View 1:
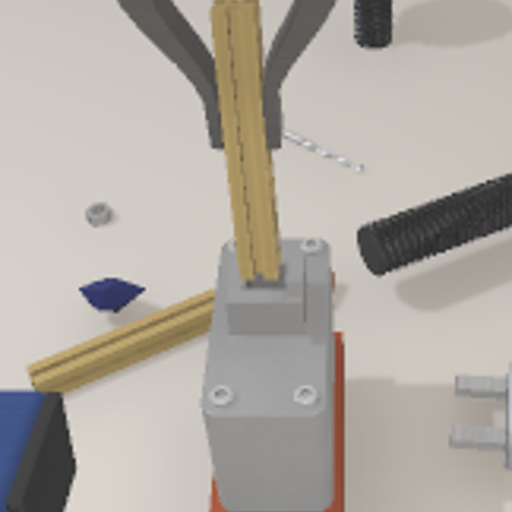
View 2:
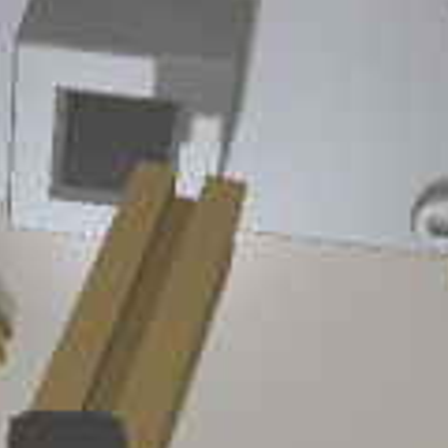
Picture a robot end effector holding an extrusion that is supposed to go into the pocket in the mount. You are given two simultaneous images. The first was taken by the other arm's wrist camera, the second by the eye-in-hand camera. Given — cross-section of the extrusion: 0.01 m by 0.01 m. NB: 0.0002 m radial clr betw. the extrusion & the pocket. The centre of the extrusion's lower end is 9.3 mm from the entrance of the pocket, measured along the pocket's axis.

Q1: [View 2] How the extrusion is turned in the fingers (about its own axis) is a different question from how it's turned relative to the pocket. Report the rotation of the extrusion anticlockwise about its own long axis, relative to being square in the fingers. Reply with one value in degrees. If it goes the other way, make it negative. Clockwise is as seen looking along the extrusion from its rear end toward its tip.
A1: -0.1
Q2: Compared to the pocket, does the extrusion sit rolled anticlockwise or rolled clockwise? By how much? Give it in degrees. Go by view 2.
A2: clockwise, 1.5°
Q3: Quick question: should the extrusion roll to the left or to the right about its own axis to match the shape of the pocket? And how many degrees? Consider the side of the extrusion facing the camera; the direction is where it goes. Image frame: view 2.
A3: left, 1.5°
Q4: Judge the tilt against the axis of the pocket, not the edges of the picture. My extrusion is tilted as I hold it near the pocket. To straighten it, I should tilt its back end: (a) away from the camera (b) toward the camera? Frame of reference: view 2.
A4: b
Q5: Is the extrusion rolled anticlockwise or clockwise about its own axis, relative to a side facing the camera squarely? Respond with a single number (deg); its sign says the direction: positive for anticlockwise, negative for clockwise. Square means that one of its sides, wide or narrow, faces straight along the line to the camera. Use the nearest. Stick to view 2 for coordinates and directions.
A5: 9.8
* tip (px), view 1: (261, 268)
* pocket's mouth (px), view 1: (266, 274)
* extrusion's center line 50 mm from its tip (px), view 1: (243, 98)
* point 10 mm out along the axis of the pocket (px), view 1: (263, 246)
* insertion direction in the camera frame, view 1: [-0.01, 0.76, 0.65]
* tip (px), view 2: (184, 217)
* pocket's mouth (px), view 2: (115, 151)
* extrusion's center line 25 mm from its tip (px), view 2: (118, 388)
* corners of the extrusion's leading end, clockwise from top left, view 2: (138, 160), (247, 182), (229, 272), (126, 250)
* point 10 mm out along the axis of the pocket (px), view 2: (100, 209)
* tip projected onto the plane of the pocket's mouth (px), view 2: (195, 163)
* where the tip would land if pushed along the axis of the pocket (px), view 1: (263, 293)
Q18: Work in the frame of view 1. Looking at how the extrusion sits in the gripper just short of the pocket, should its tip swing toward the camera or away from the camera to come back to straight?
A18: Its tip should swing 6.3° away from the camera.
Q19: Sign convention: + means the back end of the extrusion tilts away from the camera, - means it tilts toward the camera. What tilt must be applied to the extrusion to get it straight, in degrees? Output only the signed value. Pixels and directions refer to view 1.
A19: -6.3
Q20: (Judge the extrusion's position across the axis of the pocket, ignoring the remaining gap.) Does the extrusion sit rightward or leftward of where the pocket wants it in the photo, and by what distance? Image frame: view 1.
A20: Leftward, 1.2 mm
